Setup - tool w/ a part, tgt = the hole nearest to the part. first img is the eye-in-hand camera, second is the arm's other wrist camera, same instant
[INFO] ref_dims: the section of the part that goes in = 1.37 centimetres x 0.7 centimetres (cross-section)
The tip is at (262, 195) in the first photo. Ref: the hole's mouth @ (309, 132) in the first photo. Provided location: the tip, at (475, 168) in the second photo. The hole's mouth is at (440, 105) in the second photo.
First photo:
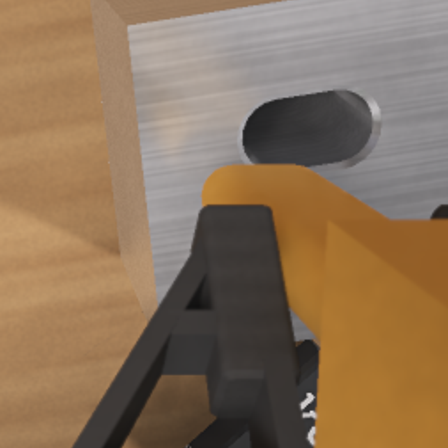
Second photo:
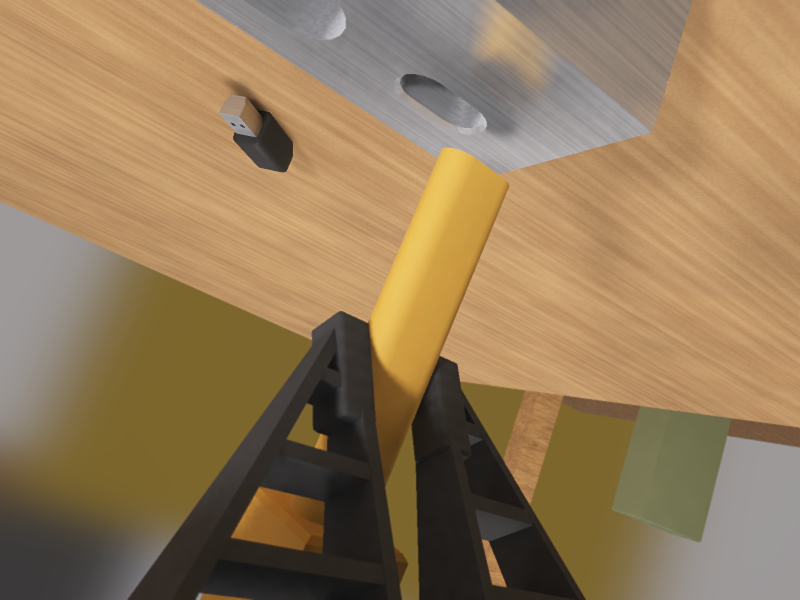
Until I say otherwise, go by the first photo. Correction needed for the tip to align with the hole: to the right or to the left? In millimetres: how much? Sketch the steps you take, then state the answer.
Tip at (262, 195), hole at (309, 132)
Gap along the axis ≈ 8.0 mm
Pushed straight in, it lands at (244, 174)
Its miss has a component of 61.0 px to the left
Scale that way ≈ 8.42 px/mm
Offset = 61.0 / 8.42 = 7.2 mm
=> right, 7.2 mm
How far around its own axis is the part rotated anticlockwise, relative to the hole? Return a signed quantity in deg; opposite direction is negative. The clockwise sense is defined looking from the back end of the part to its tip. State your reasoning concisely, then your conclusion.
Across its tip, its midline runs from (260, 226) to (263, 164)
Matched to the hole, that would run from (265, 225) to (259, 165)
So it's rolled about 9° clockwise
=> -9
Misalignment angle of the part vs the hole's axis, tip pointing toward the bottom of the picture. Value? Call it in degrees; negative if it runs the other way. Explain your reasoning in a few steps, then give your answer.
Tip at (262, 195)
50 mm back along its center line: (414, 322)
If it were straight, that would be at (436, 407)
The difference has a component of 83.4 px toward the top of the picture
At about 12.56 px/mm, that's 83.4 / 12.56 = 6.6 mm
Its back end leans asin(6.6 / 50) = 8° that way, so its tip points toward the bottom of the picture
=> 8
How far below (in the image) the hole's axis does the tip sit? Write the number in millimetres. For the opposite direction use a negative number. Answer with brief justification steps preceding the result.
Tip at (262, 195), hole at (309, 132)
Gap along the axis ≈ 8.0 mm
Pushed straight in, it lands at (244, 174)
Its miss has a component of 41.2 px toward the bottom of the picture
Scale that way ≈ 8.27 px/mm
Offset = 41.2 / 8.27 = 5.0 mm
=> 5.0
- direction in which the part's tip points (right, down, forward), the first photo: [0.00, -0.22, 0.98]
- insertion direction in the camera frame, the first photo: [-0.05, -0.35, 0.94]
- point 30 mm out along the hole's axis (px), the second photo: (376, 274)
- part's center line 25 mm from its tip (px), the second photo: (415, 313)
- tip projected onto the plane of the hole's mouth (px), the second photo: (491, 125)
